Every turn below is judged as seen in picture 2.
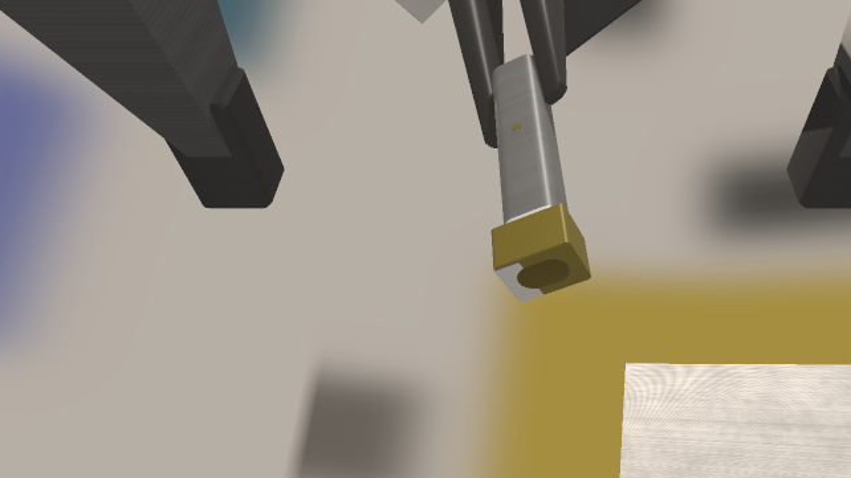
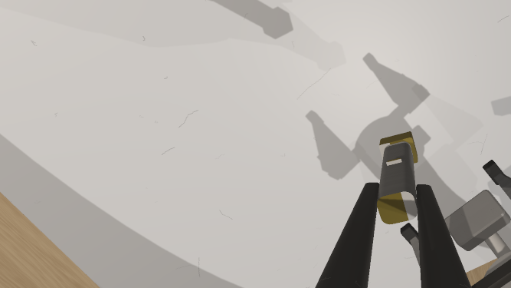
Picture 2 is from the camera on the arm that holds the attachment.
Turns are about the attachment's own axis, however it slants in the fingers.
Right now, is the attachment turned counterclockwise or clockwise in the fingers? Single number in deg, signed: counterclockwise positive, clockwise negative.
17
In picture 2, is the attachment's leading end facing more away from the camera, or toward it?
Away
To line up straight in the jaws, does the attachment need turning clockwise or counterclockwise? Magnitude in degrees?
Clockwise, 17 degrees
